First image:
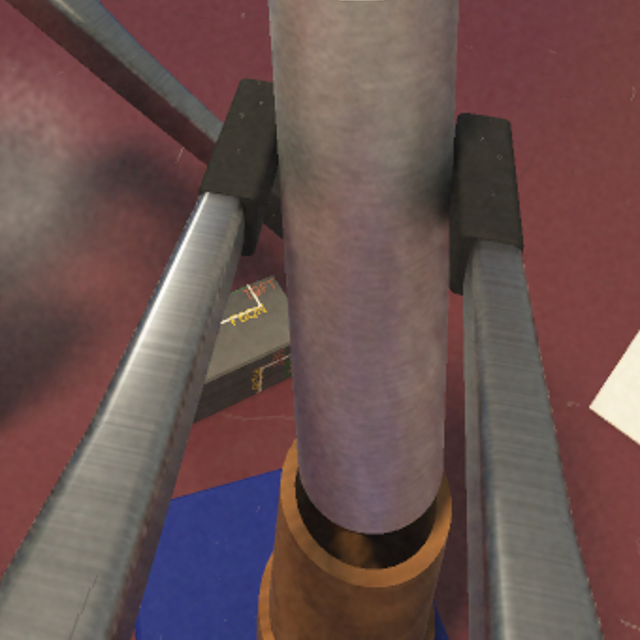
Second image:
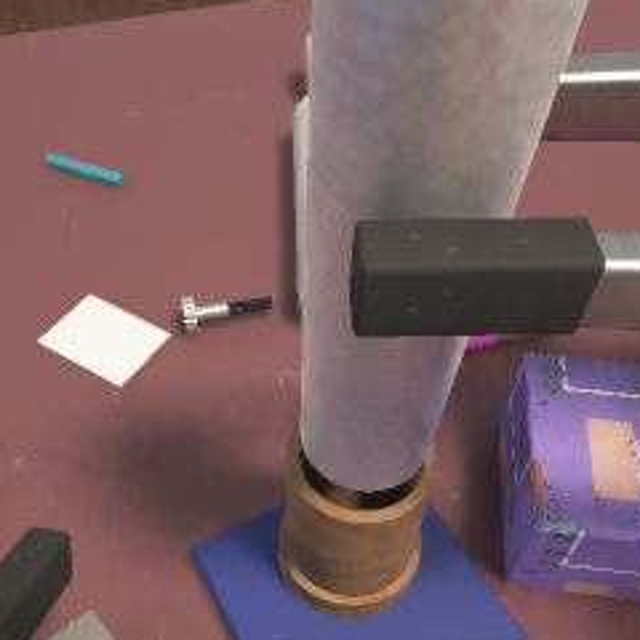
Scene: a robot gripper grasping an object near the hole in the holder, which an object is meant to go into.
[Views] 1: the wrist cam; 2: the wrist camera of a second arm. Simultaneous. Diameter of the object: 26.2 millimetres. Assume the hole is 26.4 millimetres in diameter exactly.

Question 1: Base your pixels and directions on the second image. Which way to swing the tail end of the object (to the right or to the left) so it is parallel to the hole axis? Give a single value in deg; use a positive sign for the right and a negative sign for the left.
-1
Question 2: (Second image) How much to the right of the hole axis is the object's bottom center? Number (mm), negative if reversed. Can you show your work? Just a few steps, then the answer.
Bottom at (364, 436), hole at (361, 456)
Gap along the axis ≈ 7.5 mm
Pushed straight in, it lands at (361, 456)
Its miss has a component of 0.3 px to the right
Scale that way ≈ 4.75 px/mm
Offset = 0.3 / 4.75 = 0.1 mm
Answer: 0.1
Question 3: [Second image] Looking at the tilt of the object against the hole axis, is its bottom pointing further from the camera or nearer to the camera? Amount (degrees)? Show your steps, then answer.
Bottom at (364, 436)
50 mm back along its center line: (393, 277)
If it were straight, that would be at (391, 248)
The difference has a component of 26.5 px nearer to the camera
At about 4.58 px/mm, that's 26.5 / 4.58 = 5.8 mm
Its tail end leans asin(5.8 / 50) = 7° that way, so its bottom points further from the camera
Answer: 7 deg further
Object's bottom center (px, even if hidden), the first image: (369, 463)
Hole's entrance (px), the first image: (365, 489)
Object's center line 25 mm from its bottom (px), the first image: (368, 365)
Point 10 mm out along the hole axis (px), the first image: (371, 454)
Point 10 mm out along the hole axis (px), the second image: (365, 428)
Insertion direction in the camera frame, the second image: [-0.01, 0.60, 0.80]
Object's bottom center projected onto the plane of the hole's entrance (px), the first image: (365, 489)
